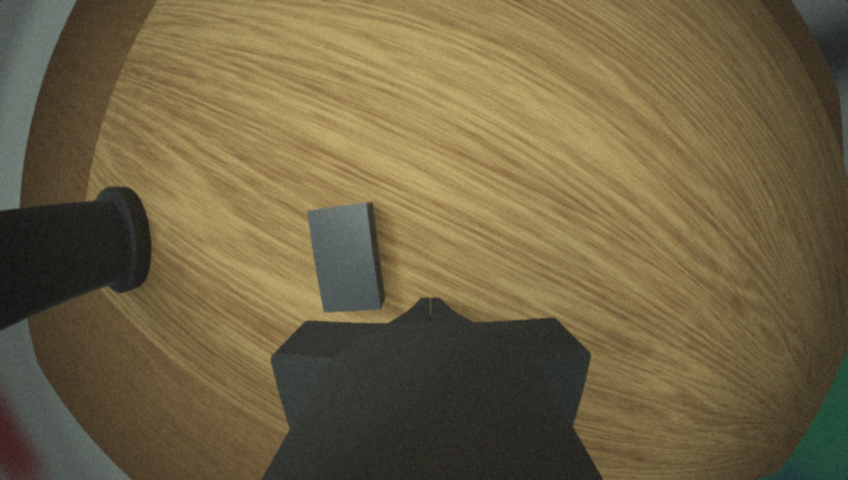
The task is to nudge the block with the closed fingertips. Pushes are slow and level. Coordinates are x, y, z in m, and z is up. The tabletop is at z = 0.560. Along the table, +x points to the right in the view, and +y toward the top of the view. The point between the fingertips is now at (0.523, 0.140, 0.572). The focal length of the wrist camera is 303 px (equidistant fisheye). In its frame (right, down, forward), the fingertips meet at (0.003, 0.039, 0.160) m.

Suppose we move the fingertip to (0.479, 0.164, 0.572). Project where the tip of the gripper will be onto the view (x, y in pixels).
(348, 270)

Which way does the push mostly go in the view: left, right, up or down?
left

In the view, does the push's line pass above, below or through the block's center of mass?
Below it

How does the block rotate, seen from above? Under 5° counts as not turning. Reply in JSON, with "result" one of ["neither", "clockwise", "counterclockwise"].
{"result": "clockwise"}
